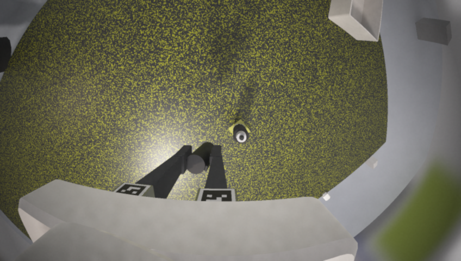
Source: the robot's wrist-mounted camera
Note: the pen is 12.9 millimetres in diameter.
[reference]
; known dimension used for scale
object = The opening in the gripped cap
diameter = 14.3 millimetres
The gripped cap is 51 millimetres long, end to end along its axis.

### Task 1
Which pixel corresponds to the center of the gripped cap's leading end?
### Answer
[207, 149]
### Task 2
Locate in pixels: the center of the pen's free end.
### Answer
[241, 139]
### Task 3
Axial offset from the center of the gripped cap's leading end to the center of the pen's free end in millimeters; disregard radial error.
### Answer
Hard to tell when looking along the axis: roughly 4 to 25 mm. A look from the side would settle it.
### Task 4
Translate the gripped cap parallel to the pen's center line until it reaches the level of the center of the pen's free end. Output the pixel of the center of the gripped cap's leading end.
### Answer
[209, 147]
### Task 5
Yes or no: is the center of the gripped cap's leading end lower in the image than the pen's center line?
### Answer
yes
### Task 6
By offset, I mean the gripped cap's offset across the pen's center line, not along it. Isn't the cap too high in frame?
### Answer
No
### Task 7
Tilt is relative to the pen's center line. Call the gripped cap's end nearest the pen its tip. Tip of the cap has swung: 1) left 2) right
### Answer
2
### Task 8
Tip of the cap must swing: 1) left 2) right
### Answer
1
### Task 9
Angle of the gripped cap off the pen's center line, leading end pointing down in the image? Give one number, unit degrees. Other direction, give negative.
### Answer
0
